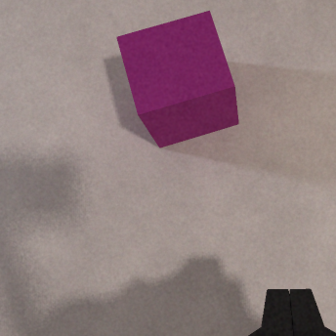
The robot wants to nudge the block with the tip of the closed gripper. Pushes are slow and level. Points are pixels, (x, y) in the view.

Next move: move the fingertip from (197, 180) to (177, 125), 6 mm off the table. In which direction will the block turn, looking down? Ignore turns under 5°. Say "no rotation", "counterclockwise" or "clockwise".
clockwise

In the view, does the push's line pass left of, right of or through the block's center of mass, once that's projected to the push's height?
Left of it

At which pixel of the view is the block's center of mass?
(182, 84)

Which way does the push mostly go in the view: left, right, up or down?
up
